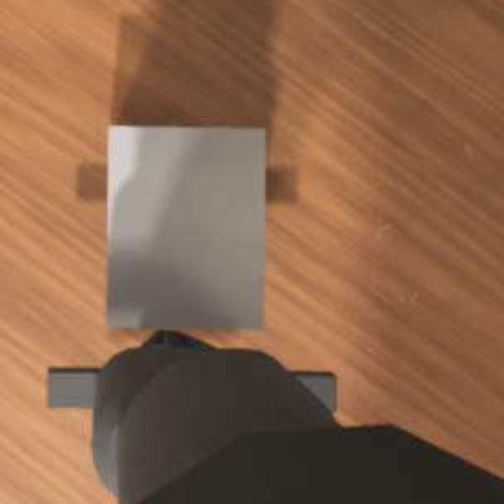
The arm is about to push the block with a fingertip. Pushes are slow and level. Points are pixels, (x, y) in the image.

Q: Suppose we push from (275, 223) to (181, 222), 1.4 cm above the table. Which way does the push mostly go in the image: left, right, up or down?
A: left

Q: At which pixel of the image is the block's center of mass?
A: (175, 223)

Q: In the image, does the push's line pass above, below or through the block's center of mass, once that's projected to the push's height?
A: Through it

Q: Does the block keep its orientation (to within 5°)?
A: Yes.
